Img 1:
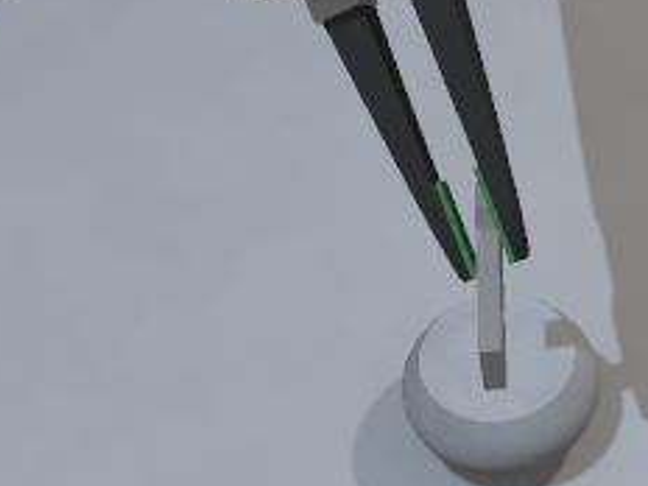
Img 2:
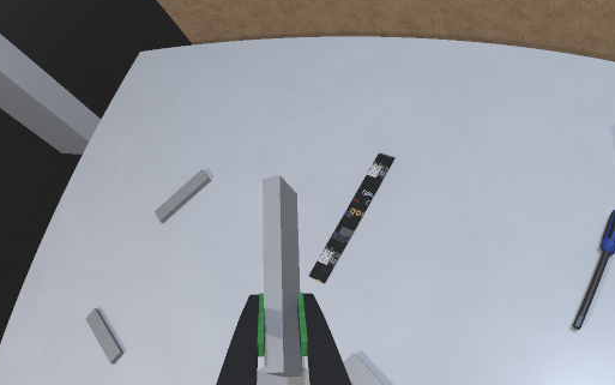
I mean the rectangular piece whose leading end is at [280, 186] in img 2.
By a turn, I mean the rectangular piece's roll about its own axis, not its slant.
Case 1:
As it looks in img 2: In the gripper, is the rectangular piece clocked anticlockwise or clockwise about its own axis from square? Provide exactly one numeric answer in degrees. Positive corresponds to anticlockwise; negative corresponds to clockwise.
23
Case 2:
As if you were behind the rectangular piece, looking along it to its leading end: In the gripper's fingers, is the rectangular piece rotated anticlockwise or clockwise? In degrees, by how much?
anticlockwise, 23°
